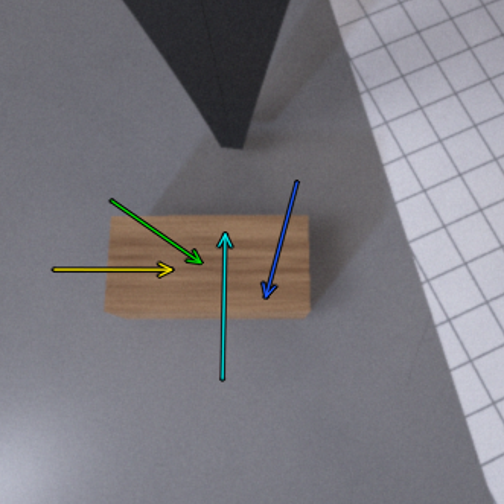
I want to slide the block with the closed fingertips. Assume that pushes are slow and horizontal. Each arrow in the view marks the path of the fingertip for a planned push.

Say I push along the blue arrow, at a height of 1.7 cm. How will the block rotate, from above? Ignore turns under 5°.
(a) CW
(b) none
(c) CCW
a
